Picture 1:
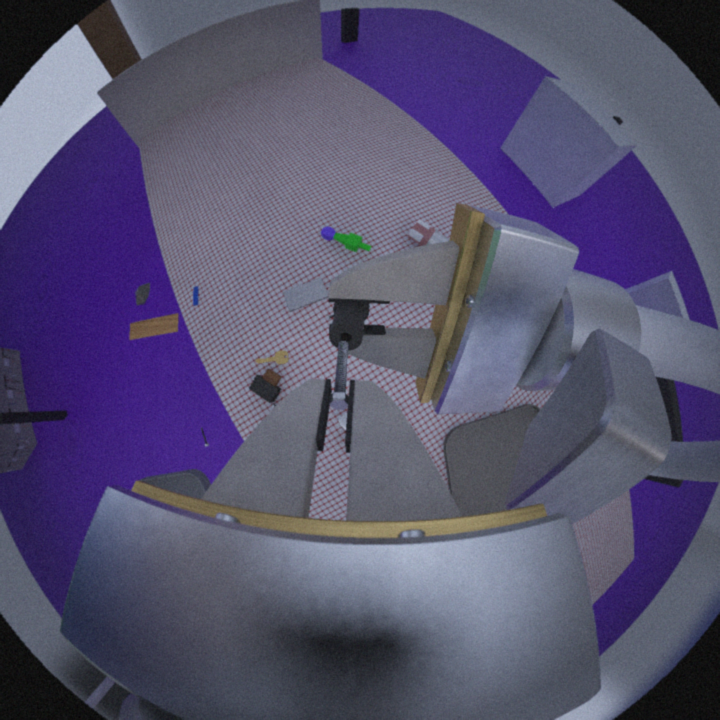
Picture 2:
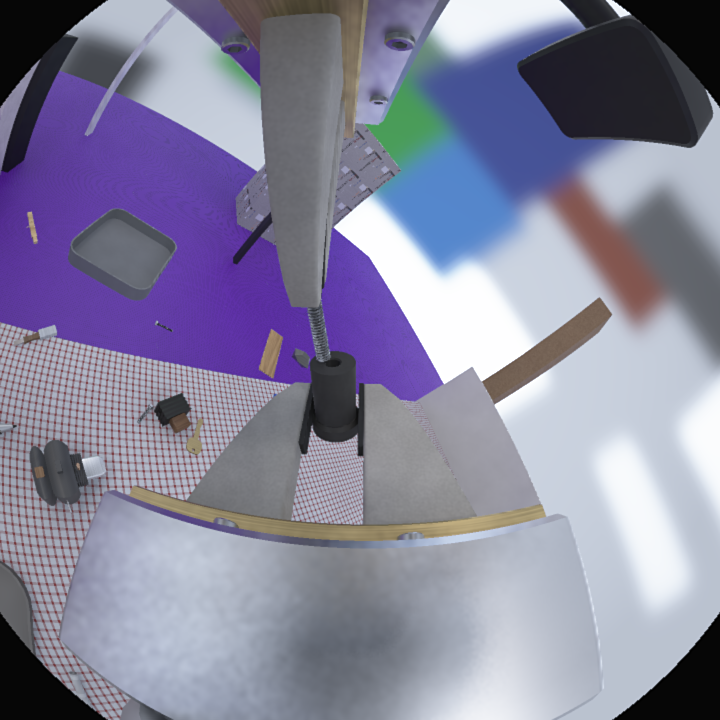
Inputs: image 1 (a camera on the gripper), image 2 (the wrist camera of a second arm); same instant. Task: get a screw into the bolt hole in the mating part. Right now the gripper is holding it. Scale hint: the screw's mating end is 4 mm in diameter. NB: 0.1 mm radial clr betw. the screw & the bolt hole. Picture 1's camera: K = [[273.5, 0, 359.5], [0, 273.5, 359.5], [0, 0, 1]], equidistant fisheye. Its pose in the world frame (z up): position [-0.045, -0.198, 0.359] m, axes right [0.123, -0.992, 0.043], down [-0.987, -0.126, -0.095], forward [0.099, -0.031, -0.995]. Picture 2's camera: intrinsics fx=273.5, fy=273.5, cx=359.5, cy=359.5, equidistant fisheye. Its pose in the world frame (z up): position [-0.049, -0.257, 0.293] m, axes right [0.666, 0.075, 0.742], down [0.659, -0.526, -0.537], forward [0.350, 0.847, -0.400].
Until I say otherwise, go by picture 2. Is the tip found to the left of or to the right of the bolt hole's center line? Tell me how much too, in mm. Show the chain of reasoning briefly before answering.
Tip at (323, 358), bolt hole at (332, 362)
Gap along the axis ≈ 0.9 mm
Pushed straight in, it lands at (323, 361)
Its miss has a component of 8.8 px to the left
Scale that way ≈ 3.6 px/mm
Offset = 8.8 / 3.6 = 2.4 mm
Answer: left, 2.4 mm

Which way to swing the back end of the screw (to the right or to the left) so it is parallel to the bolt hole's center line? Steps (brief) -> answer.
Tip at (323, 358)
10 mm back along its center line: (317, 326)
If it were straight, that would be at (321, 325)
The difference has a component of 3.5 px to the left
At about 3.85 px/mm, that's 3.5 / 3.85 = 0.9 mm
Its back end leans asin(0.9 / 10) = 5° that way, so its tip points to the right
Answer: right

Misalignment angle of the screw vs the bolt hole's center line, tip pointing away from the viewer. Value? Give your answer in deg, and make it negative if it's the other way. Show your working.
If it were straight, the screw would be seen about 60° from end-on
It's seen about 57° from end-on
Its back end leans 60 - 57 = 3° toward the viewer, so its tip points away from the viewer
Answer: 3

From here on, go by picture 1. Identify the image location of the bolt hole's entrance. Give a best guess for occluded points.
(345, 337)

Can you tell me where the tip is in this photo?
(343, 344)

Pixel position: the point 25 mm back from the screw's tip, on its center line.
(339, 398)

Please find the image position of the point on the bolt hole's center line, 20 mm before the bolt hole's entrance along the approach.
(338, 375)

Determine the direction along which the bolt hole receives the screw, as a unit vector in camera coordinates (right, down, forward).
[0.08, -0.67, 0.74]

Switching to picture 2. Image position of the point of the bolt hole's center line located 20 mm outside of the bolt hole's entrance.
(329, 292)

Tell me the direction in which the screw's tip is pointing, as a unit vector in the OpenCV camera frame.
[0.08, 0.82, 0.57]

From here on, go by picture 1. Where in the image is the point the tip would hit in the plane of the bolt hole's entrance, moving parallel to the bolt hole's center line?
(343, 342)

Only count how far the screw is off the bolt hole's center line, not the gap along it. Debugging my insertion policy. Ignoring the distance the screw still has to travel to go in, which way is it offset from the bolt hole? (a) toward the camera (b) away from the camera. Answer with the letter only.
b

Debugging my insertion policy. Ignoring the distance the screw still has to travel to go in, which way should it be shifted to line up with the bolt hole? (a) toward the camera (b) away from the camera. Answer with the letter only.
a

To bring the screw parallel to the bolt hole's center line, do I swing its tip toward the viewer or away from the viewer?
away

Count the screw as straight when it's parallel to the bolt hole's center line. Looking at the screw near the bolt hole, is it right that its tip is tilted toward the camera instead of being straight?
Yes
